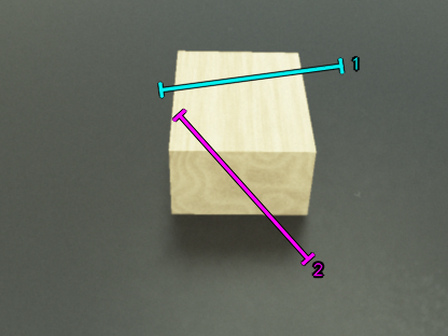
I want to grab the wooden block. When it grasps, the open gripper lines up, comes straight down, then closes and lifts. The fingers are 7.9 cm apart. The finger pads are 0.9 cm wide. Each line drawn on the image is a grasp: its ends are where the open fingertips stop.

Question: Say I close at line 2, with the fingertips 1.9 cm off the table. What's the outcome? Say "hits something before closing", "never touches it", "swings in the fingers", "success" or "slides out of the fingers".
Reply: hits something before closing
